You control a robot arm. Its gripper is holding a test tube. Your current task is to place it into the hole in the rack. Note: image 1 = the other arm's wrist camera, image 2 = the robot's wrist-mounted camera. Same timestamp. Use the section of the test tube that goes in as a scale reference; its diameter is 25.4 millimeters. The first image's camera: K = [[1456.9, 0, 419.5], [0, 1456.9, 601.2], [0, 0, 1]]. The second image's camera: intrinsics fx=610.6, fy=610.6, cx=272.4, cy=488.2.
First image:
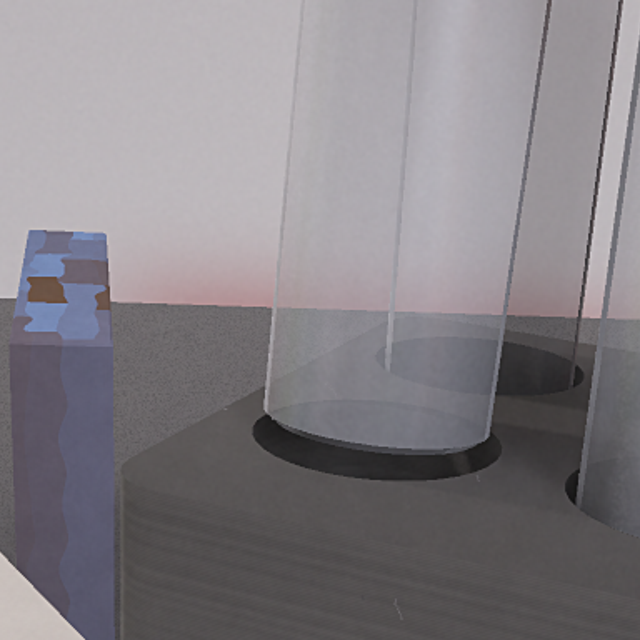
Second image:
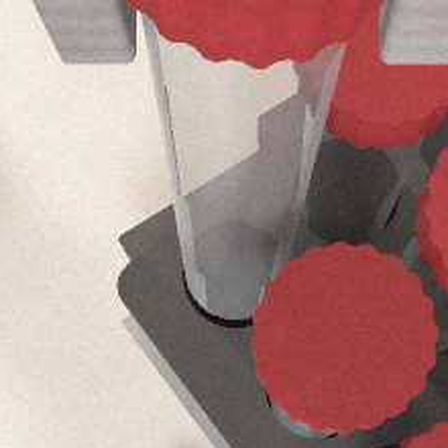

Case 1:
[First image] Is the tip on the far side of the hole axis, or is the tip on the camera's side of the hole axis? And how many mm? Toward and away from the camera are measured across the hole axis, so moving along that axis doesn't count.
0 mm
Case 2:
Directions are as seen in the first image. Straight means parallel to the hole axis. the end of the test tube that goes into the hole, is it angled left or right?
left
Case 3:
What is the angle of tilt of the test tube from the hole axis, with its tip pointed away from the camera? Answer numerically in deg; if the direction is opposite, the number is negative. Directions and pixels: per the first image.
-5
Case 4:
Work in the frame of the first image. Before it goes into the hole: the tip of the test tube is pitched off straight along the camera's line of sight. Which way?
Toward the lens
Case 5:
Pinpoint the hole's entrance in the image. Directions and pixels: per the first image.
(377, 437)
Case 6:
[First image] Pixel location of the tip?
(376, 427)
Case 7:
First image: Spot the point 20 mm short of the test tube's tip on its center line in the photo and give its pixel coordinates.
(397, 246)
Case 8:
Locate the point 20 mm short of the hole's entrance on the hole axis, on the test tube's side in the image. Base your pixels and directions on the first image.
(391, 259)
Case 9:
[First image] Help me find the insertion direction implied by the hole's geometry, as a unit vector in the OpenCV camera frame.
[-0.08, 0.91, 0.42]
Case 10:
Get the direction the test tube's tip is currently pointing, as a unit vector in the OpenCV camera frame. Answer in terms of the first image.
[-0.12, 0.93, 0.34]
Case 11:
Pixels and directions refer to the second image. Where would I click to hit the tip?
(234, 272)
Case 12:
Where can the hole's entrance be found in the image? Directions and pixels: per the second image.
(235, 274)
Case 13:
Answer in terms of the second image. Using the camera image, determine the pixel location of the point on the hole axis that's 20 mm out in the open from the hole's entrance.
(230, 246)
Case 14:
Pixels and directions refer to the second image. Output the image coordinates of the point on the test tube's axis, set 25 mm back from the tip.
(236, 230)
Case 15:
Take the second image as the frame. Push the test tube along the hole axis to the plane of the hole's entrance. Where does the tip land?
(234, 274)
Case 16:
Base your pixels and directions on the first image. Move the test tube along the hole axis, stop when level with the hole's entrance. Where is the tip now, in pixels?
(375, 437)
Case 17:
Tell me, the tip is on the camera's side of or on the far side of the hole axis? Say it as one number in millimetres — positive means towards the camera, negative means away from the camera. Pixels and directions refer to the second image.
0
